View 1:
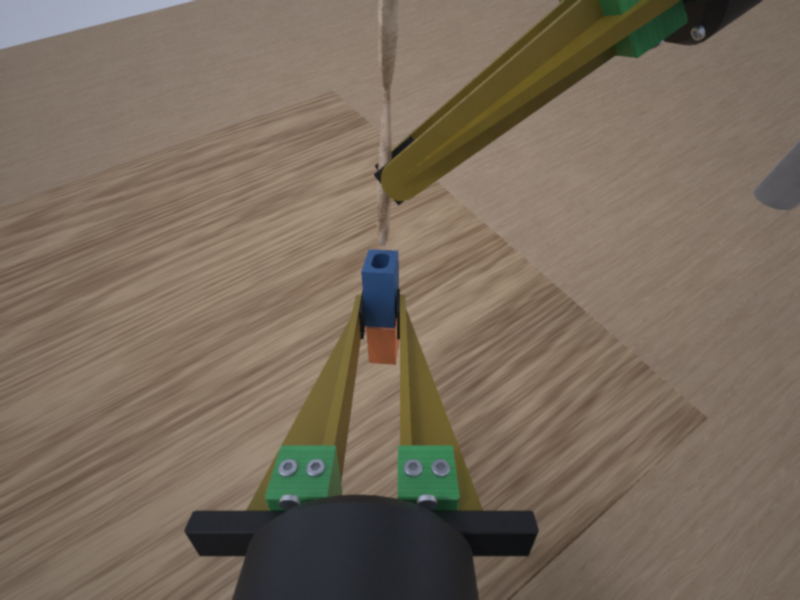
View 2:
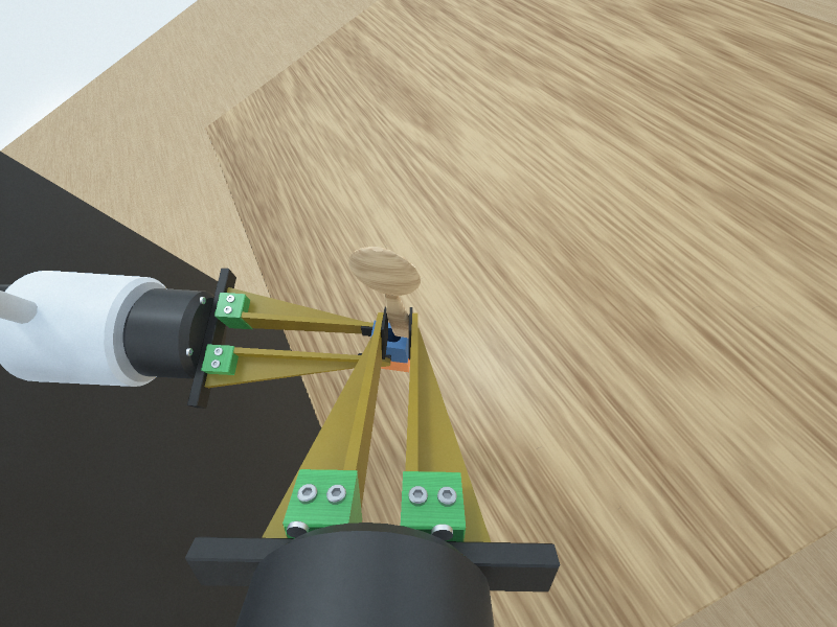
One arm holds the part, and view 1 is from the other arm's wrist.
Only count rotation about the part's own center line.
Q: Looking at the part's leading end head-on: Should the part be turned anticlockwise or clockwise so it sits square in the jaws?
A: Clockwise
